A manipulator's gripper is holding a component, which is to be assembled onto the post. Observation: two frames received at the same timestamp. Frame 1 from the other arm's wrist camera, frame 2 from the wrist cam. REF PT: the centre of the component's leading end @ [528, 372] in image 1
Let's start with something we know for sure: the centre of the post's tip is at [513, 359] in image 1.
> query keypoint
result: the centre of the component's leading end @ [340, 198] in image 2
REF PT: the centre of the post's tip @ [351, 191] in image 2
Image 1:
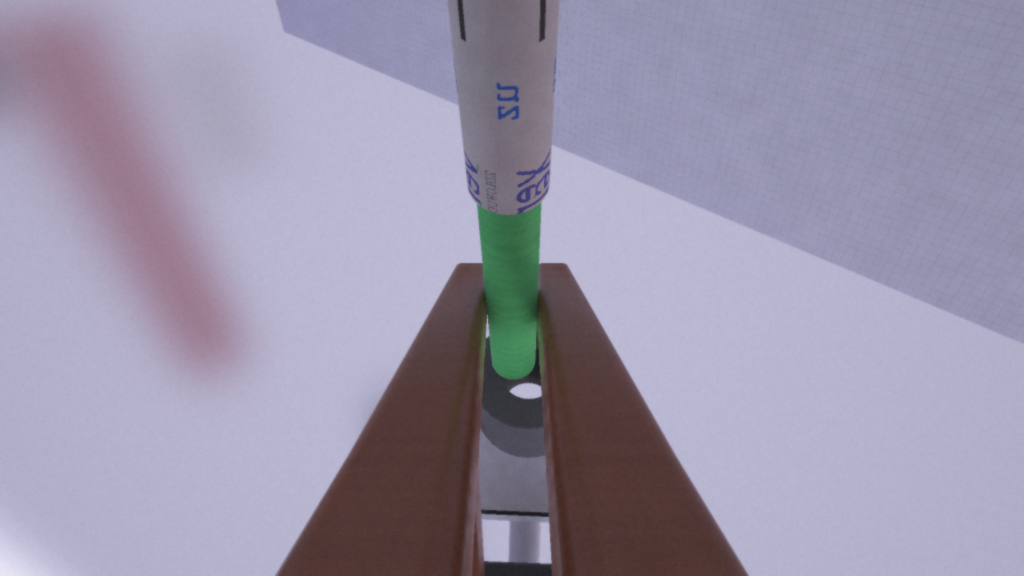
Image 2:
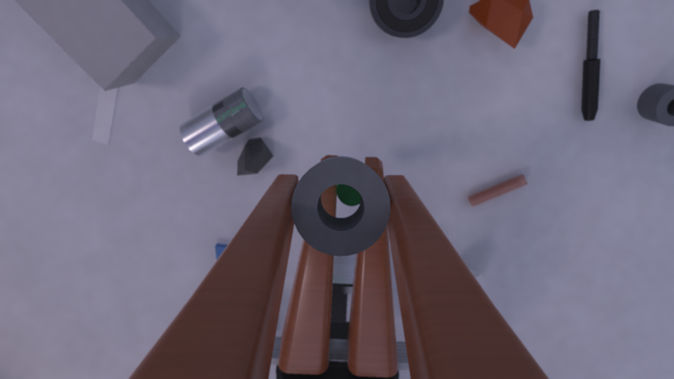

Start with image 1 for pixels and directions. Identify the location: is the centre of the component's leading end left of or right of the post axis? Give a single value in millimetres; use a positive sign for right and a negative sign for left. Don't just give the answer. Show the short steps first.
Leading end at [528, 372], post at [513, 359]
Gap along the axis ≈ 2.2 mm
Pushed straight on, it lands at [528, 368]
Its miss has a component of 15.3 px right
Scale that way ≈ 4.76 px/mm
Offset = 15.3 / 4.76 = 3.2 mm
Answer: 3.2

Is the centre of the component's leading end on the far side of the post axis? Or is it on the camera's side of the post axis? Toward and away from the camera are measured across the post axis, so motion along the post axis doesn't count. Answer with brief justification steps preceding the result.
Leading end at [528, 372], post at [513, 359]
Gap along the axis ≈ 2.2 mm
Pushed straight on, it lands at [528, 368]
Its miss has a component of 8.8 px towards the camera
Scale that way ≈ 4.37 px/mm
Offset = 8.8 / 4.37 = 2.0 mm
Answer: Camera's side

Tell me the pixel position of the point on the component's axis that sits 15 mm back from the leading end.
[528, 398]

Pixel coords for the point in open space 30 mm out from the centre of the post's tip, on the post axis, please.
[514, 409]

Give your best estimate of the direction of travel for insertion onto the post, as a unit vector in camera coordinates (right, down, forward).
[-0.01, -0.51, -0.86]

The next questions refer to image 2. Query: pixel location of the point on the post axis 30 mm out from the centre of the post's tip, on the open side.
[355, 204]

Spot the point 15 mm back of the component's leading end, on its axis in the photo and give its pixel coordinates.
[340, 204]

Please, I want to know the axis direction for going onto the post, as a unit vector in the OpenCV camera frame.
[0.01, -0.10, 1.00]

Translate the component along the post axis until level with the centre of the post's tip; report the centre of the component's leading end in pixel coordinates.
[340, 197]
